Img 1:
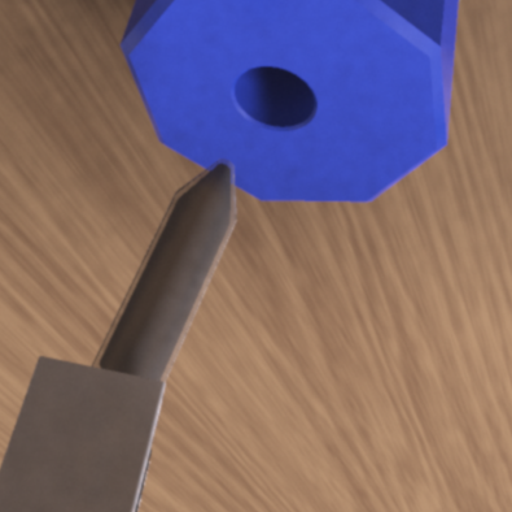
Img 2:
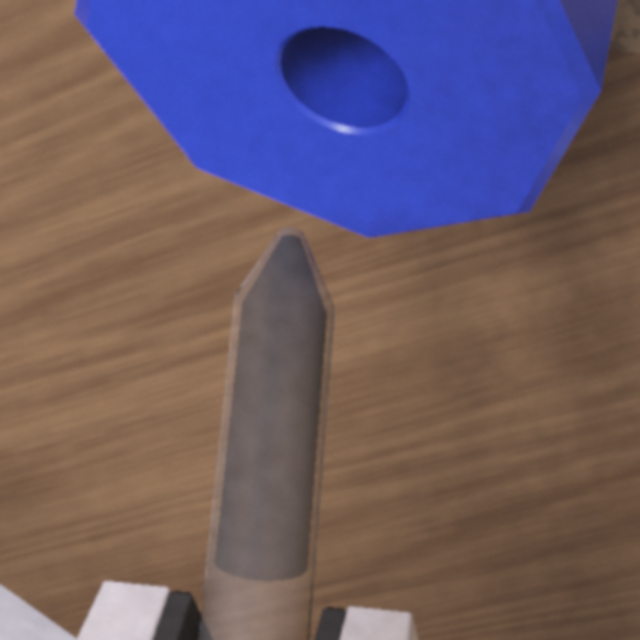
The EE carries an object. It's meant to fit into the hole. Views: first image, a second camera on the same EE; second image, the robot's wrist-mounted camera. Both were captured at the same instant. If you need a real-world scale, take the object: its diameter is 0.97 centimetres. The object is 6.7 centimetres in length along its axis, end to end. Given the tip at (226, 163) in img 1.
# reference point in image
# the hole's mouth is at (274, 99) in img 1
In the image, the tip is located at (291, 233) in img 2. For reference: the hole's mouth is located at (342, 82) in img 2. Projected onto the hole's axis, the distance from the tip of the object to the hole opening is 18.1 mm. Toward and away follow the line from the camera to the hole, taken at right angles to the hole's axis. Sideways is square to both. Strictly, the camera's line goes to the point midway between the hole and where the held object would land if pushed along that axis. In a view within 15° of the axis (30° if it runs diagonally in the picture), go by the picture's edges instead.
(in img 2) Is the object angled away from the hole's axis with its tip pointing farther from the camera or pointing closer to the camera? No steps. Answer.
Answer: closer
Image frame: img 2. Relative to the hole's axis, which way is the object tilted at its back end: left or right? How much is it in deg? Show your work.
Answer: Tip at (291, 233)
30 mm back along its center line: (268, 493)
If it were straight, that would be at (214, 465)
The difference has a component of 60.7 px right
At about 11.3 px/mm, that's 60.7 / 11.3 = 5.4 mm
Its back end leans asin(5.4 / 30) = 10° that way, so its tip points left
=> right, 10°
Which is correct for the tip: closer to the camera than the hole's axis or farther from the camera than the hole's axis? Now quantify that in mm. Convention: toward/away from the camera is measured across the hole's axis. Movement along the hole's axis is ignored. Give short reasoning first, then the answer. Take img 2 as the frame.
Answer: Img 2: tip at (291, 233), hole at (342, 82)
Img 1: tip at (226, 163), hole at (274, 99)
Let g be the gap along the axis, d the offset away from img 2's camera, and s the offset to the right in img 2
s ≈ 0.0 mm
In img 2 it looks 16.4 mm out along the axis: 0.69 g + 0.73 d = 16.4
In img 1 it looks 11.2 mm out along the axis: 0.7 g - 0.28 d + 0.65 s = 11.2
Solving: g = 18.1 mm, d = 5.3 mm
=> farther, 5.3 mm
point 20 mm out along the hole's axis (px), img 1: (254, 190)
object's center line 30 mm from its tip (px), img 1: (150, 327)
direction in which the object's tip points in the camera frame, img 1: [0.24, -0.85, 0.47]
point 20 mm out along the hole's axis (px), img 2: (298, 213)
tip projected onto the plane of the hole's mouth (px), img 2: (330, 116)
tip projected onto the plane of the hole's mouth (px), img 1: (246, 82)
